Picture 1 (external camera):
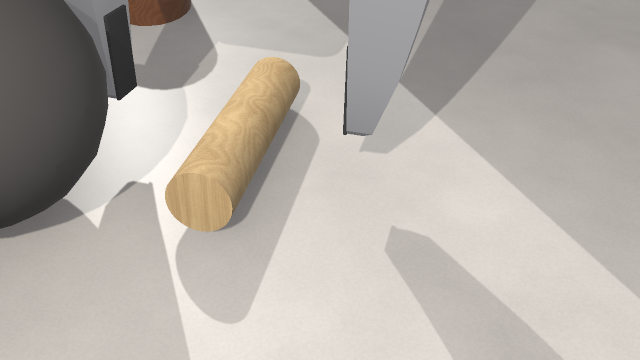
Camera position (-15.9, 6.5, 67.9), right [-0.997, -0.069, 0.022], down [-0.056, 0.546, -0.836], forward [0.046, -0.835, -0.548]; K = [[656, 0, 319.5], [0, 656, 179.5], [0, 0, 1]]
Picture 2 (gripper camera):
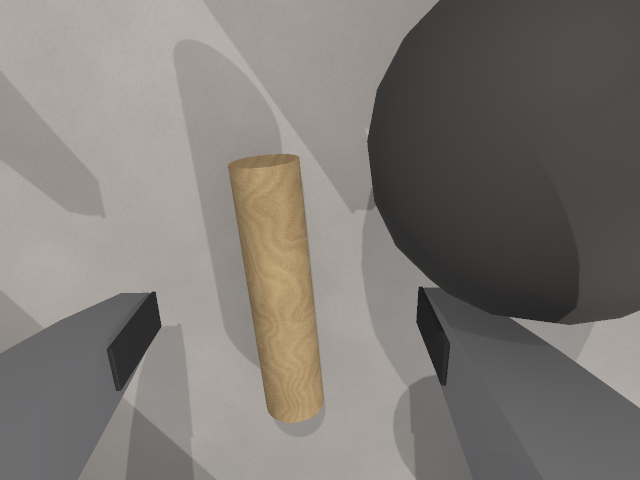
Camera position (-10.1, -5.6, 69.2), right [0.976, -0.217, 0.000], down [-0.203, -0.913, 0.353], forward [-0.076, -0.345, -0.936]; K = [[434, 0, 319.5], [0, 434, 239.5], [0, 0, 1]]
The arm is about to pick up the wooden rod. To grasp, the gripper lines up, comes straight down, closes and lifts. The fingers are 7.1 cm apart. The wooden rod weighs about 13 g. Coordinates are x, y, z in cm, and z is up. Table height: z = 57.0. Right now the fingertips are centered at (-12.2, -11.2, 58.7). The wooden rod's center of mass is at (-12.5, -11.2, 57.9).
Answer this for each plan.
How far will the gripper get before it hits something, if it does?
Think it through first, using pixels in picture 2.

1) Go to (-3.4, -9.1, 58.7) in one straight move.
Path of the gripper's tip: (287, 306) to (618, 163)
Height above the table: 1.7 cm to 1.7 cm
After 0.4 cm, a finger hits the ball at (518, 305).
Answer: About 0.4 cm
